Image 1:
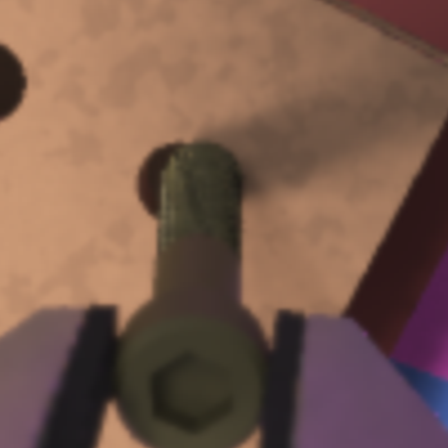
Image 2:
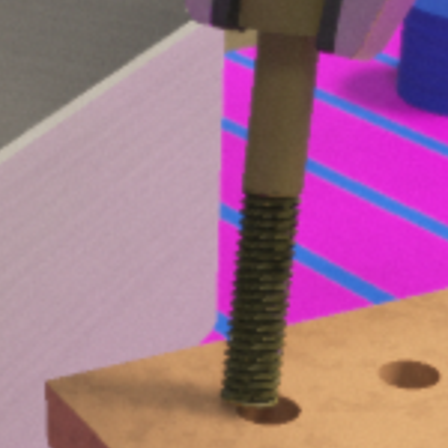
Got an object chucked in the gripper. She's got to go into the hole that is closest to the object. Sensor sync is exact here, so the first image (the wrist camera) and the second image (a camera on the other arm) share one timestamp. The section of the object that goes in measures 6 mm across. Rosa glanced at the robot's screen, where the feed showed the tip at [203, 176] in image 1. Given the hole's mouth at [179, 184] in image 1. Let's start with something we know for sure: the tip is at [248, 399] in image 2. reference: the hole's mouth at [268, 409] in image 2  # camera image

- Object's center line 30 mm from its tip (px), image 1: [194, 332]
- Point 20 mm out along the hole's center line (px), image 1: [152, 218]
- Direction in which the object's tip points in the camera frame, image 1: [-0.03, -0.30, 0.95]
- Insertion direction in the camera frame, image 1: [0.03, -0.09, 1.00]
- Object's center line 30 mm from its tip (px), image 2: [284, 78]
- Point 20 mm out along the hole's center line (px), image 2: [278, 213]
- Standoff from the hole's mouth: 1 mm
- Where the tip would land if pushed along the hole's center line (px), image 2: [248, 406]
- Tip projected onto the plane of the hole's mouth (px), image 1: [204, 175]
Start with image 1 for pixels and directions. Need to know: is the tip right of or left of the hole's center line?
Right
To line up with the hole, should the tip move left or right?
Left
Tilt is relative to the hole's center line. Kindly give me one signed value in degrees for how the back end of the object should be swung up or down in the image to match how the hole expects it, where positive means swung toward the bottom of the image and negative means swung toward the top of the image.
-12.6°
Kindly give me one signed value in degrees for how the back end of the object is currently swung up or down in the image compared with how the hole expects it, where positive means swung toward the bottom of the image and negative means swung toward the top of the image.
+12.6°
